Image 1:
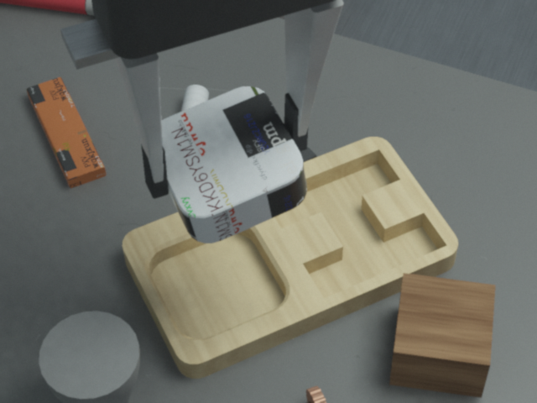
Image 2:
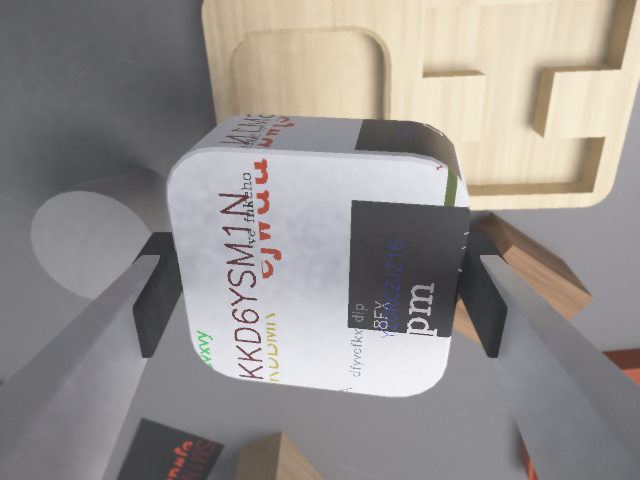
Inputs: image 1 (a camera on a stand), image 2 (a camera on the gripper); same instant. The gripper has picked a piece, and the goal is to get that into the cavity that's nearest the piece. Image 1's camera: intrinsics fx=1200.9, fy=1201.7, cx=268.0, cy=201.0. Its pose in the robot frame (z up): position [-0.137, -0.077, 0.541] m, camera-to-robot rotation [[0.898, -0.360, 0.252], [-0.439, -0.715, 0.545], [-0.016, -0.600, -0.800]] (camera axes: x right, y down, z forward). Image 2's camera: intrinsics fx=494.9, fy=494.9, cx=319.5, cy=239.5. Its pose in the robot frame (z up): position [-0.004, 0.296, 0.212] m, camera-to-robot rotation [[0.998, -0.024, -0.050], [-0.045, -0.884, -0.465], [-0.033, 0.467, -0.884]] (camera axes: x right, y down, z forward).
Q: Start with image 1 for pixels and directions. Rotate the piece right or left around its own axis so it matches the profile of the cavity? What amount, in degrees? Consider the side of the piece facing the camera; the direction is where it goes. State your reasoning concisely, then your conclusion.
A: Across its leading end, its midline runs from (174, 202) to (287, 153)
Matched to the cavity, that would run from (175, 204) to (286, 151)
So it's rolled about 3° left
=> Right, 3 degrees
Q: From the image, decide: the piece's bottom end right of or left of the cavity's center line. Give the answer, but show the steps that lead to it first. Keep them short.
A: Leading end at (231, 177), cavity at (216, 276)
Gap along the axis ≈ 88.2 mm
Pushed straight in, it lands at (238, 281)
Its miss has a component of 21.3 px right
Scale that way ≈ 1.92 px/mm
Offset = 21.3 / 1.92 = 11.1 mm
=> Right
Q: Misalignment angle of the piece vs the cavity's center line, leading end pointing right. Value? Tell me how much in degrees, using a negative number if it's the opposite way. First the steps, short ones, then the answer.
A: Leading end at (231, 177)
20 mm back along its center line: (225, 153)
If it were straight, that would be at (229, 150)
The difference has a component of 4.8 px left
At about 2.23 px/mm, that's 4.8 / 2.23 = 2.2 mm
Its back end leans asin(2.2 / 20) = 6° that way, so its leading end points right
=> 6
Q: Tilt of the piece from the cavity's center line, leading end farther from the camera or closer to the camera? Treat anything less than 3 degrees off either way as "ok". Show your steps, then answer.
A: Leading end at (231, 177)
20 mm back along its center line: (225, 153)
If it were straight, that would be at (229, 150)
The difference has a component of 2.5 px closer to the camera
At about 1.73 px/mm, that's 2.5 / 1.73 = 1.4 mm
Its back end leans asin(1.4 / 20) = 4° that way, so its leading end points farther from the camera
=> Farther
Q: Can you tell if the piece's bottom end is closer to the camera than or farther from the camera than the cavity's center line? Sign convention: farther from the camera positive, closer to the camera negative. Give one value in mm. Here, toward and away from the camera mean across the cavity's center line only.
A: -4.4
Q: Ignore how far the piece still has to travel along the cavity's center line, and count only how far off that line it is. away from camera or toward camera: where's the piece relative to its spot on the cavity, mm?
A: toward camera, 4.4 mm
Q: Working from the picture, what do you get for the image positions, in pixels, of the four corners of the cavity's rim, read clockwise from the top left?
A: (141, 255), (244, 214), (294, 298), (187, 344)
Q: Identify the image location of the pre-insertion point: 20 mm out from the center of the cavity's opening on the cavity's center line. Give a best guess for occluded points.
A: (214, 255)
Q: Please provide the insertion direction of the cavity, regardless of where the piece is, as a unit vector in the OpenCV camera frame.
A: [0.02, 0.60, 0.80]
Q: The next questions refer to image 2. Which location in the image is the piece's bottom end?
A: (328, 234)
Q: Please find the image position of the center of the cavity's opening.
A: (309, 115)
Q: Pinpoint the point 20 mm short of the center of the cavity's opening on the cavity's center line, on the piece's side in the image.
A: (306, 129)
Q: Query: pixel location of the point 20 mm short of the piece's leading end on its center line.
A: (314, 279)
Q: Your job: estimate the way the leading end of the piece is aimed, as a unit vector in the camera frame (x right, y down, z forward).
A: [0.16, -0.49, 0.86]
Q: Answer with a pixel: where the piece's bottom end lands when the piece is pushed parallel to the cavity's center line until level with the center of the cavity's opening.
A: (332, 134)
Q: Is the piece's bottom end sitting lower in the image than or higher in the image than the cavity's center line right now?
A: Lower
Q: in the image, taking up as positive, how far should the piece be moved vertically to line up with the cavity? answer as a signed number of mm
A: +7.7 mm
